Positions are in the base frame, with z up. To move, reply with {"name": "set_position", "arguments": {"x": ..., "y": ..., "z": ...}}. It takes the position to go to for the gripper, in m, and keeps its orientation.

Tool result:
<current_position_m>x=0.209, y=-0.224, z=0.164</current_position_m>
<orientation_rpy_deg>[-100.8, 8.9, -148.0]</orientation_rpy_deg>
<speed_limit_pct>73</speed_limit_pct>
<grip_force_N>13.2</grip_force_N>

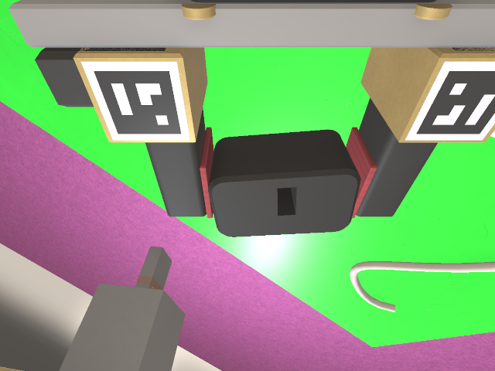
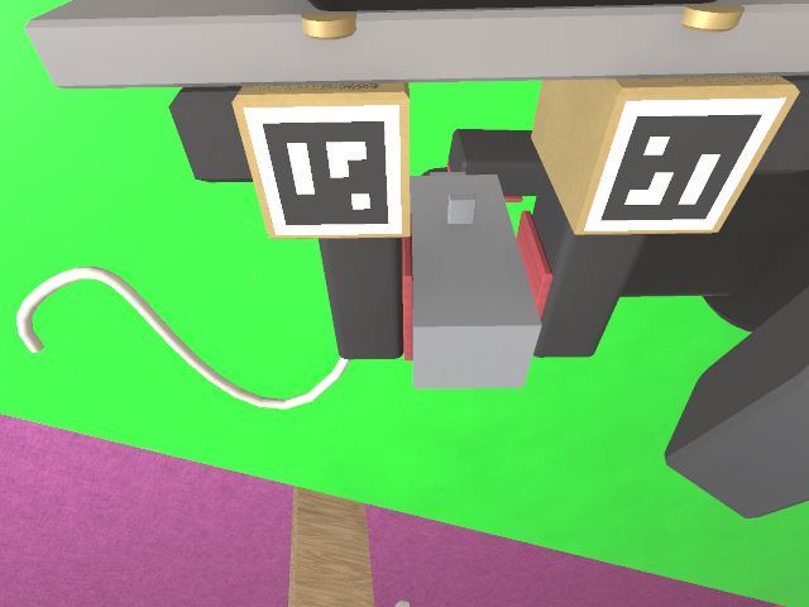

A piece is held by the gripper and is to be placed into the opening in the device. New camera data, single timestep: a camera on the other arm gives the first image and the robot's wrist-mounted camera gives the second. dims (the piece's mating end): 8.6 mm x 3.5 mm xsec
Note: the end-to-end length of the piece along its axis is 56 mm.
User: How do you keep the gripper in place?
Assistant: {"name": "set_position", "arguments": {"x": 0.209, "y": -0.224, "z": 0.164}}
